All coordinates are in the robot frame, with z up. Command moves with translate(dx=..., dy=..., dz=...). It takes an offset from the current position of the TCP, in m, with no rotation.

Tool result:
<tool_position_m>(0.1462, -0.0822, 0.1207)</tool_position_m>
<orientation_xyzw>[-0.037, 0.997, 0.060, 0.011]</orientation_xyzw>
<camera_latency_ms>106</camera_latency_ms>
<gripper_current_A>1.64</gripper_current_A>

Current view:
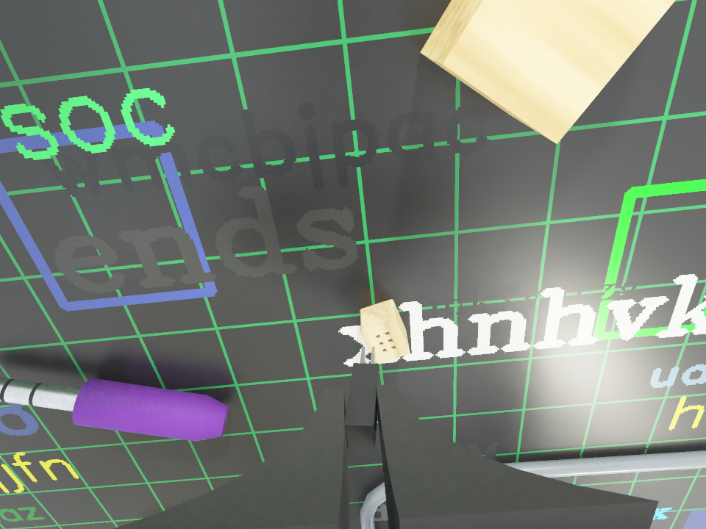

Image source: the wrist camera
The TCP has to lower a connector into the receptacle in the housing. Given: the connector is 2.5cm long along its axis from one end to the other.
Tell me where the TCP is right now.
(0.1462, -0.0822, 0.1207)

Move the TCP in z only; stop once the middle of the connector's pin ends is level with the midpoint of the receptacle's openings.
translate(dx=0.0000, dy=0.0000, dz=-0.0020)

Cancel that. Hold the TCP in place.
translate(dx=0.0000, dy=0.0000, dz=0.0000)
